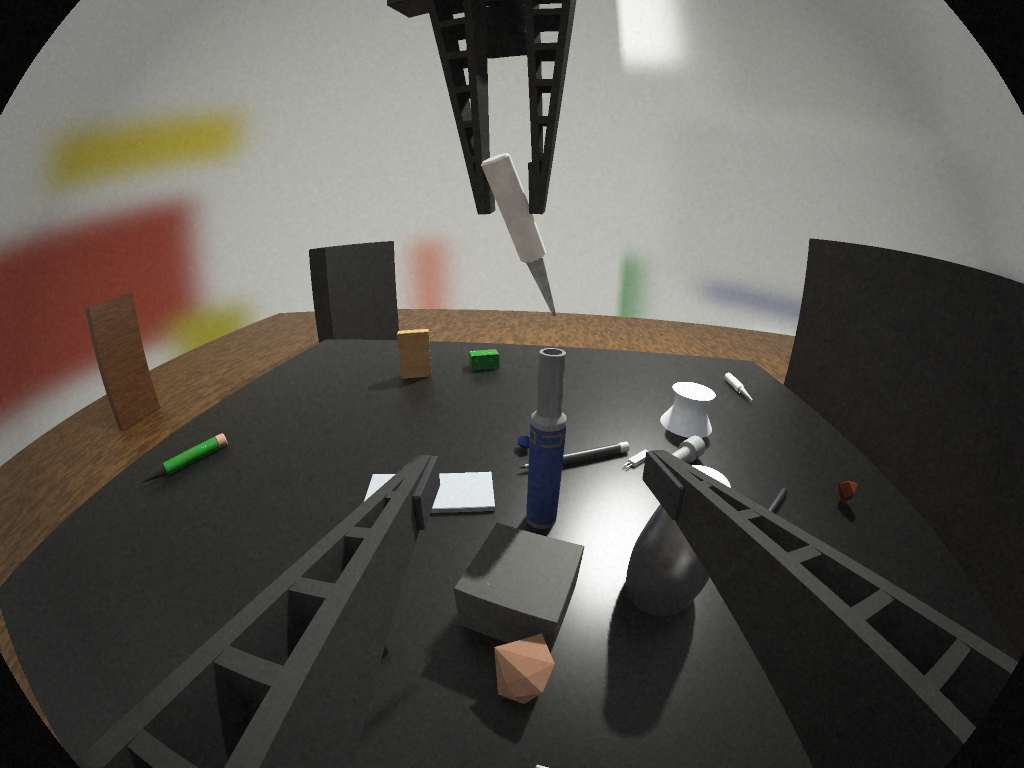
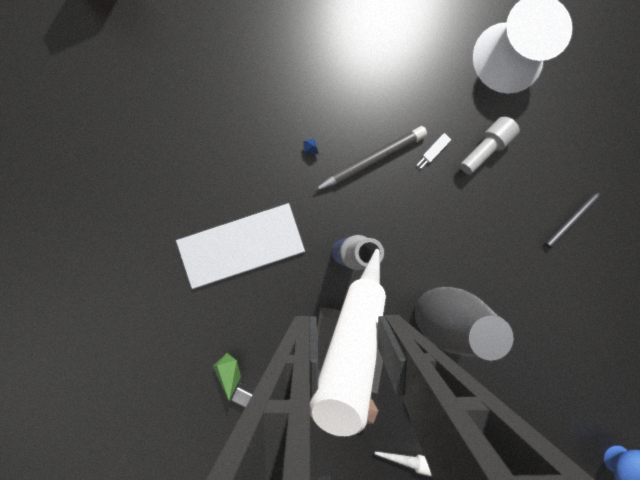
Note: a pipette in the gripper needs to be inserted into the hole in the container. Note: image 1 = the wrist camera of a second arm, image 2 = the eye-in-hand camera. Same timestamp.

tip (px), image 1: [554, 315]
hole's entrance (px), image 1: [552, 351]
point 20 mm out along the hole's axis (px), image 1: [554, 316]
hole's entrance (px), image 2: [369, 253]
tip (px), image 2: [377, 251]
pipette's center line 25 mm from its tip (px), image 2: [370, 278]
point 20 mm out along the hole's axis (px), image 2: [377, 253]
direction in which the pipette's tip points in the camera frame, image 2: [0.26, -0.40, 0.88]
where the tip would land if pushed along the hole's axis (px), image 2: [369, 250]
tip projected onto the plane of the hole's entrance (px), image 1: [552, 351]
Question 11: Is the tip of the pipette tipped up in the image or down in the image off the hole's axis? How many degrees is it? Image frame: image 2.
24.4° up
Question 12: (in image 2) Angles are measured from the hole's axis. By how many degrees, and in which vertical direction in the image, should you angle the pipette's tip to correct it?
24.4° down
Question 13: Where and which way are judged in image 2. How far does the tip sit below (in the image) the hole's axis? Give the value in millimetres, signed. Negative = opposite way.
-1
